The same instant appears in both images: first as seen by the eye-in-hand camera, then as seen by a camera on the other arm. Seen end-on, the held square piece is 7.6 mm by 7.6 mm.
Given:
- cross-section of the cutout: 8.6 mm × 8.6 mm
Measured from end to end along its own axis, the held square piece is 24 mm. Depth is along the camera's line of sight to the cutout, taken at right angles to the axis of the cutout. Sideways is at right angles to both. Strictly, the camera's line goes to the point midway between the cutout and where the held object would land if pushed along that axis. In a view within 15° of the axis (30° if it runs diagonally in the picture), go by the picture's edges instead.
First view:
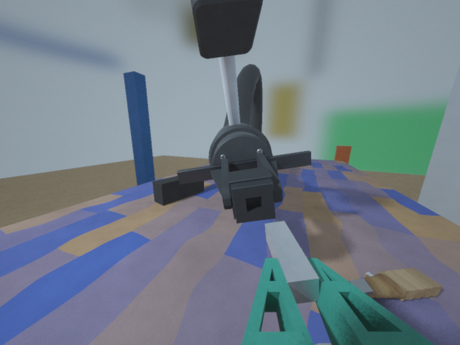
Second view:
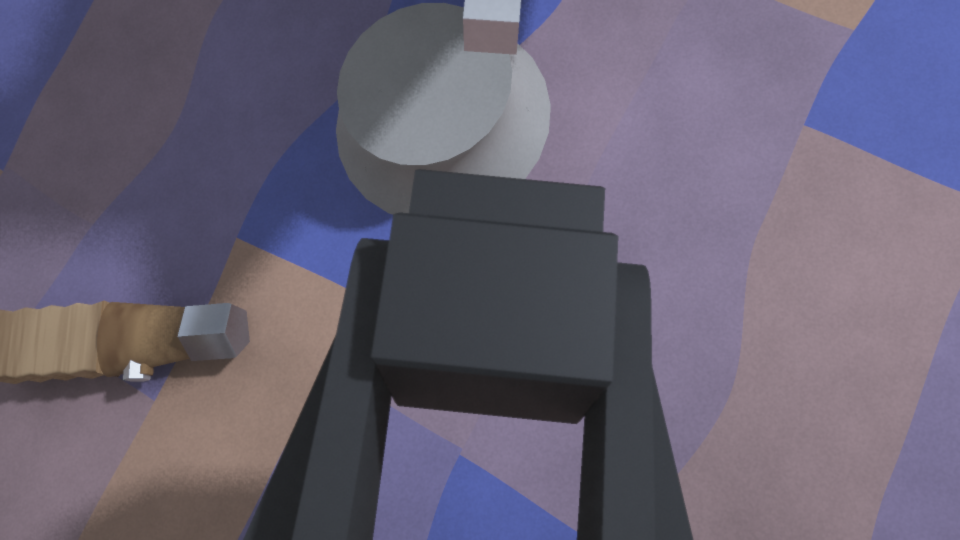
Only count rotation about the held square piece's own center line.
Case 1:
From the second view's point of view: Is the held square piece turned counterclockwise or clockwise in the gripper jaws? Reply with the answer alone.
clockwise
